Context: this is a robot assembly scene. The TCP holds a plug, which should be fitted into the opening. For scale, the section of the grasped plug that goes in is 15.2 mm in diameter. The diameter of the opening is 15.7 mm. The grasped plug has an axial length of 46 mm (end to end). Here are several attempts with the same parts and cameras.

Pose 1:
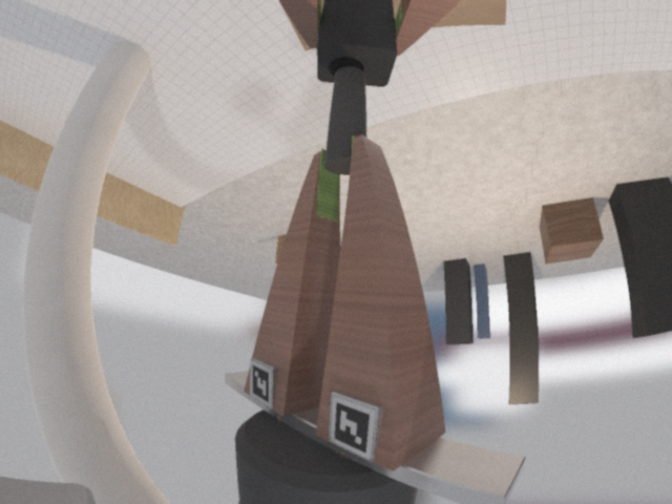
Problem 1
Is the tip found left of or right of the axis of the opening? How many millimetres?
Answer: Right, 2.0 mm
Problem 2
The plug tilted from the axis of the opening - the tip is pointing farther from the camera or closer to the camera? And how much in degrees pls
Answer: Farther, 1 degree
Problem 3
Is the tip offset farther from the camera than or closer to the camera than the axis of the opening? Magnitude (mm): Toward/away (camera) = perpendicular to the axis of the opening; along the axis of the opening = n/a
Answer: Farther, 2.6 mm
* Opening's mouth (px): [345, 68]
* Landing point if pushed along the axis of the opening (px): [350, 72]
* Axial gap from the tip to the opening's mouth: 2.7 mm

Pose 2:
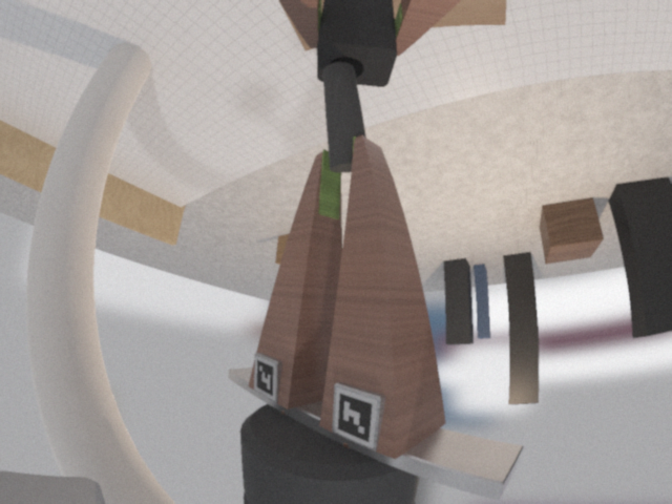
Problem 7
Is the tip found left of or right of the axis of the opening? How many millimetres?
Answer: Left, 3.2 mm
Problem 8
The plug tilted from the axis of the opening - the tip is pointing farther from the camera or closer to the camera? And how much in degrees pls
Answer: Closer, 10 degrees
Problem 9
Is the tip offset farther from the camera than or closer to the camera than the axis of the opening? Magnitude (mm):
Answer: Closer, 0.6 mm
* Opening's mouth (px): [345, 68]
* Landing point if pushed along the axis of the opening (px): [338, 67]
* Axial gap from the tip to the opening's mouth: 2.0 mm

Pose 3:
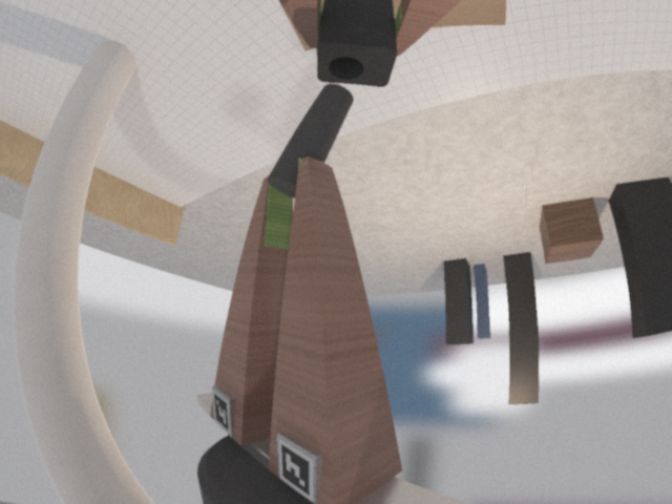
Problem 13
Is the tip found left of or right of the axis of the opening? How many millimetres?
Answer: Left, 2.6 mm
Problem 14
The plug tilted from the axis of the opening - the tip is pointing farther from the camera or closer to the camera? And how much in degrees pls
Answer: Farther, 2 degrees
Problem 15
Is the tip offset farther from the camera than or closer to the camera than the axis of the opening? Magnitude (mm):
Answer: Closer, 2.4 mm
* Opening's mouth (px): [345, 68]
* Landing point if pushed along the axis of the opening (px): [340, 64]
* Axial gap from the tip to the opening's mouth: 17.6 mm

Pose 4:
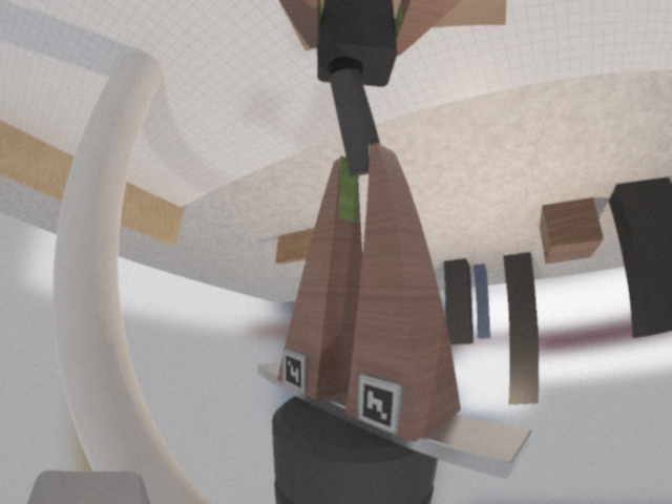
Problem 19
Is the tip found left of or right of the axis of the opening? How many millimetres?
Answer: Left, 0.6 mm
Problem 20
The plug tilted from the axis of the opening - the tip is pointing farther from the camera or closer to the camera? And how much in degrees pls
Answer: Closer, 17 degrees
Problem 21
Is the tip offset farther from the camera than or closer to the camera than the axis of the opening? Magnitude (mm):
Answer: Farther, 1.6 mm
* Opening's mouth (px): [345, 68]
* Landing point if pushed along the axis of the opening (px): [344, 70]
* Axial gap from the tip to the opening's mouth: 2.9 mm

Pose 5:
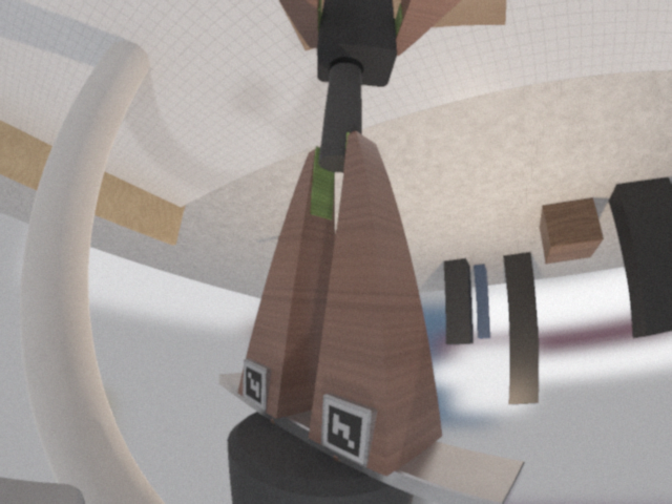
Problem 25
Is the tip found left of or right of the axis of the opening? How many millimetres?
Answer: 0.0 mm
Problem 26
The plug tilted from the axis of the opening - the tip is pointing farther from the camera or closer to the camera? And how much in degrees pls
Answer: 0 degrees
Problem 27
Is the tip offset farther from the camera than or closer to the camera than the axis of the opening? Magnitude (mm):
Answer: 0.0 mm
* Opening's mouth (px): [345, 68]
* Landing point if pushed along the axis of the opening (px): [345, 68]
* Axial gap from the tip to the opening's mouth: 2.7 mm

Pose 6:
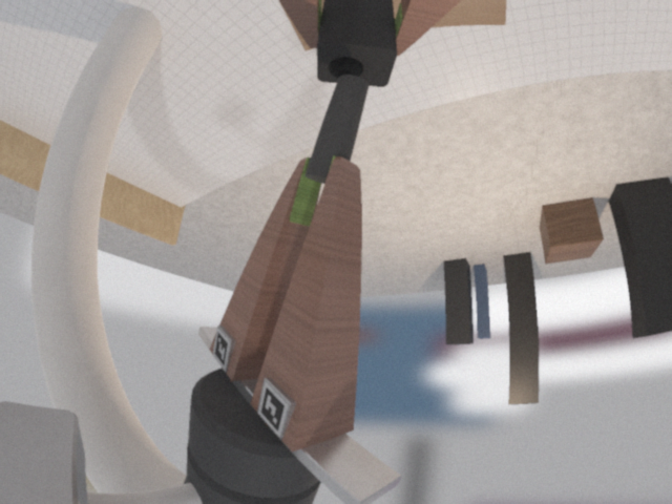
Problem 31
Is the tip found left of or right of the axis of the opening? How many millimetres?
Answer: Right, 3.6 mm
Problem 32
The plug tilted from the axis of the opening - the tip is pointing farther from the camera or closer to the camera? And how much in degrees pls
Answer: Closer, 11 degrees
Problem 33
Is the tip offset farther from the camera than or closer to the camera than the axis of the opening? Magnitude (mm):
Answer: Farther, 0.9 mm
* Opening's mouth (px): [345, 68]
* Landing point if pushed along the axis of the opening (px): [354, 70]
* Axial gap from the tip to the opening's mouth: 7.8 mm
